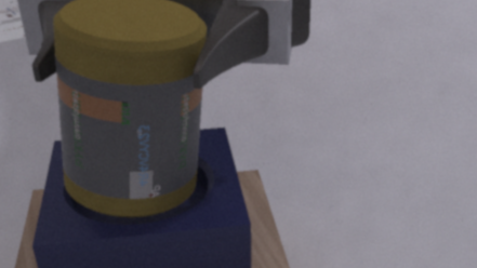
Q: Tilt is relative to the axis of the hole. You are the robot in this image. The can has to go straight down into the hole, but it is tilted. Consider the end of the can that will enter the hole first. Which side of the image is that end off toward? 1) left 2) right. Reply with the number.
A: 1
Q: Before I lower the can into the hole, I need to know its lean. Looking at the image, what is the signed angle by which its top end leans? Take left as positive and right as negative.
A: -7°
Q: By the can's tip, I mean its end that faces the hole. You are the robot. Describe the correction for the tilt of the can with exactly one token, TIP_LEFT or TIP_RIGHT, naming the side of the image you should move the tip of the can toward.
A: TIP_RIGHT
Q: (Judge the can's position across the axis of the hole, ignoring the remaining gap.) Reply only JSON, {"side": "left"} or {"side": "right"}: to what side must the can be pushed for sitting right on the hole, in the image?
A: {"side": "right"}
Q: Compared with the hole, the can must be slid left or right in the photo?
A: Right
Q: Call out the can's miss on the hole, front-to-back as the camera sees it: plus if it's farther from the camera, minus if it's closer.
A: -5.6 mm
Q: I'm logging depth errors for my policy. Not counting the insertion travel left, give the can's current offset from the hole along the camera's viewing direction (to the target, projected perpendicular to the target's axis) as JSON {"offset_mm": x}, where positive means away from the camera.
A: {"offset_mm": -5.6}
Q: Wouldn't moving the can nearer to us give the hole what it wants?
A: No
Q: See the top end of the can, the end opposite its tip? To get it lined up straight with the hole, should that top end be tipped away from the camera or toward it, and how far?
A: Away from the camera, 2 degrees.
